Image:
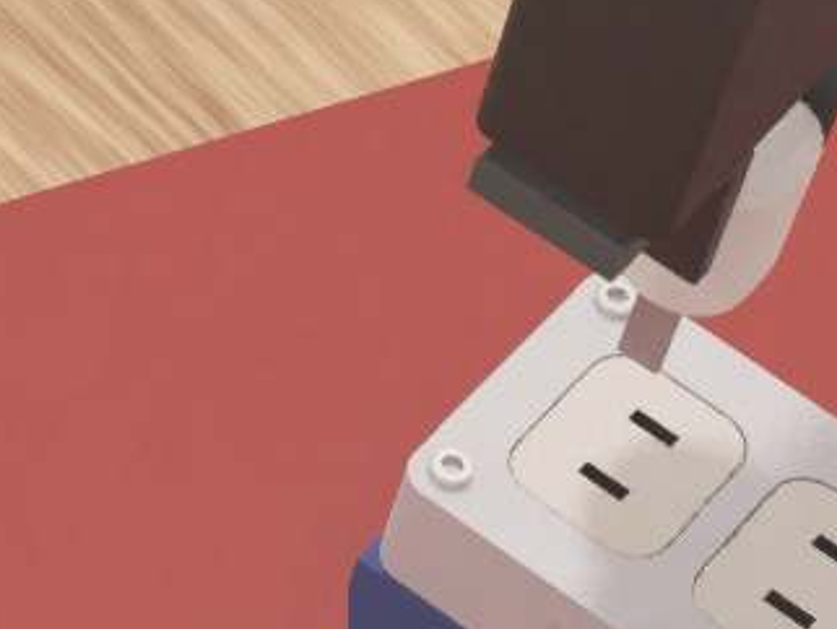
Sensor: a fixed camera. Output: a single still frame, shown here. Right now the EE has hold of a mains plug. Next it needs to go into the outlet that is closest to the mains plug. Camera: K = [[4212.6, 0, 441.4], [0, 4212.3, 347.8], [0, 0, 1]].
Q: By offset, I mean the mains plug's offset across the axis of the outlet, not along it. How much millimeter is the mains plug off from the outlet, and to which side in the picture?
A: 1.8 mm to the left
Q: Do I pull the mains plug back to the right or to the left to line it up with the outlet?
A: right
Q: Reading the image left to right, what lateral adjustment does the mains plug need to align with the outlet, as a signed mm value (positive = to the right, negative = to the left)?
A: +1.8 mm
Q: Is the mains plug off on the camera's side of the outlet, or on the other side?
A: the other side
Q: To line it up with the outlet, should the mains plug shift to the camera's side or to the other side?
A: the camera's side
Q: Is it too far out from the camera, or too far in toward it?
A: Too far out from the camera, 3.3 mm.
